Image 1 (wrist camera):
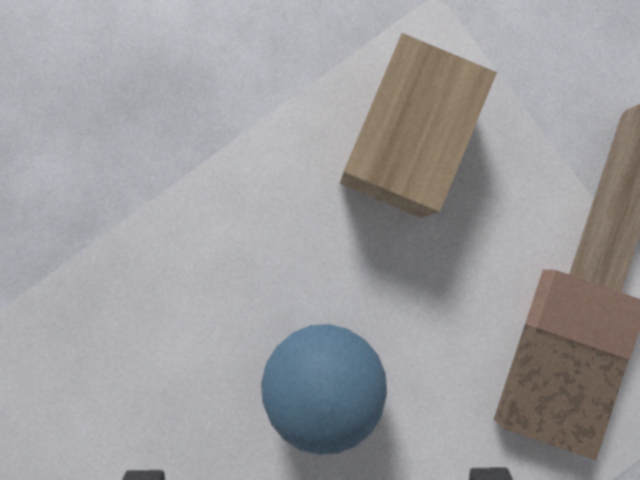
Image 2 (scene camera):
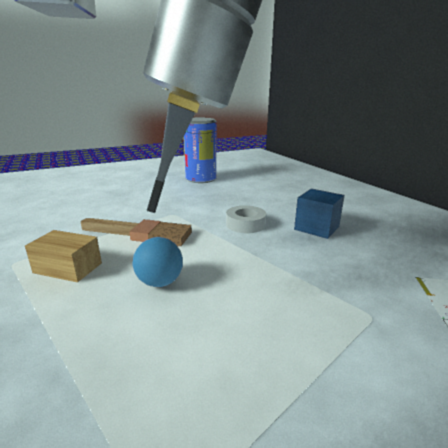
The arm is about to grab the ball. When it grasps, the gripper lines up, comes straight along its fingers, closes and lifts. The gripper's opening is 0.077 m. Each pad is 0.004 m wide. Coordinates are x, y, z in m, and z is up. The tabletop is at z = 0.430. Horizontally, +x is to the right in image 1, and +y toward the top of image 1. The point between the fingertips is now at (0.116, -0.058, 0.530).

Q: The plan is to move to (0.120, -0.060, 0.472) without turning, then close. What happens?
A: It slips out of the fingers as they lift.
